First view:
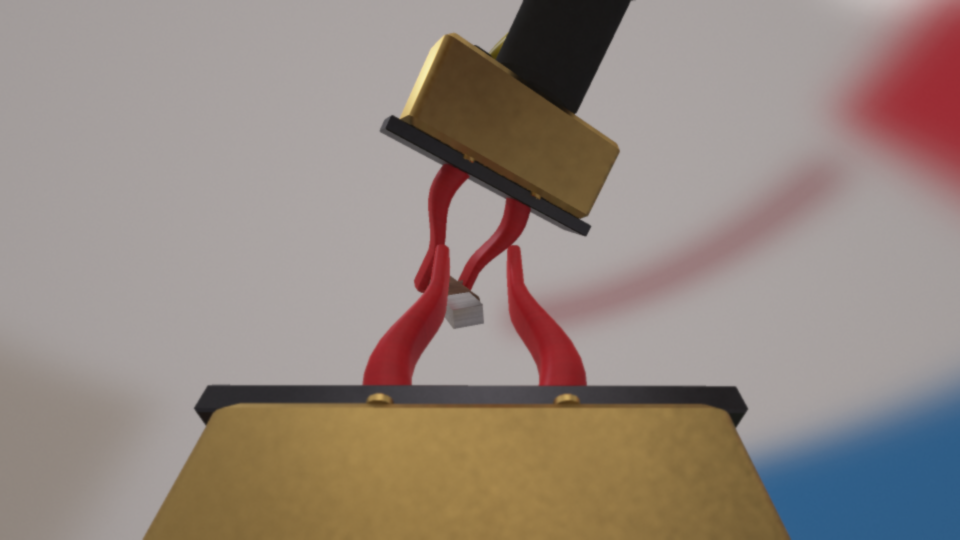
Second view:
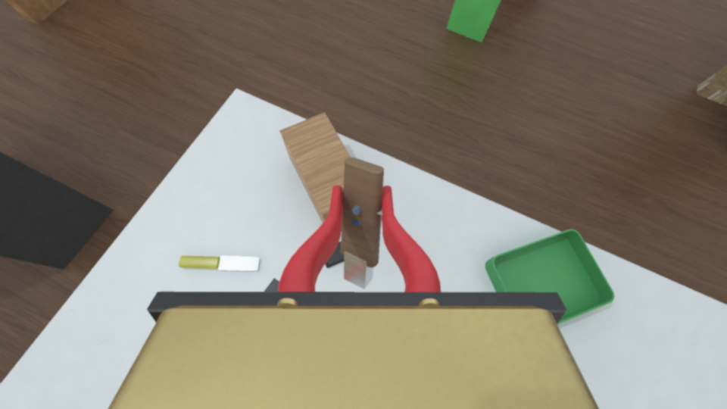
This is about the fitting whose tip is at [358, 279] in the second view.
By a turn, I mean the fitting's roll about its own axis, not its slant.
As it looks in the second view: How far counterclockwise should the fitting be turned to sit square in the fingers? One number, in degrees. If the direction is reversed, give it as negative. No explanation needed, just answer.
30.5
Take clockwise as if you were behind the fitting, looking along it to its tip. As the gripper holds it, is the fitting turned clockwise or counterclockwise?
Clockwise
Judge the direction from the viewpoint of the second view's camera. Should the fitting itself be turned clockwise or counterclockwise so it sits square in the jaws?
Counterclockwise
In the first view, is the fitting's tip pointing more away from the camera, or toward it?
Toward
